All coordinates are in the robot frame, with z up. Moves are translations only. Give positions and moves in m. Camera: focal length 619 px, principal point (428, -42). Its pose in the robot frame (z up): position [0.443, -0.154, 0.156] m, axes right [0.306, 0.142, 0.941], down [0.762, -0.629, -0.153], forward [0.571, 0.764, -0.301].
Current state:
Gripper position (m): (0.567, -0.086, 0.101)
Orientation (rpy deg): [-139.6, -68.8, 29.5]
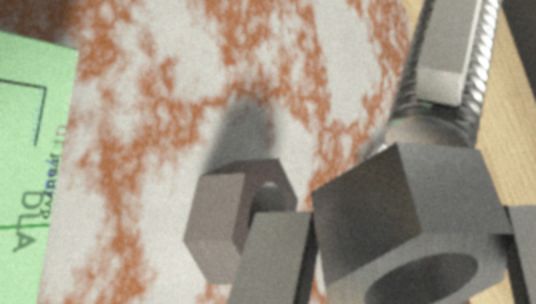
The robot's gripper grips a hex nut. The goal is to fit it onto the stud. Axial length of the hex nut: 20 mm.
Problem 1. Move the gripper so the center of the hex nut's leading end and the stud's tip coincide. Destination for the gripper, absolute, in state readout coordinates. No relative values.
(0.569, -0.072, 0.106)
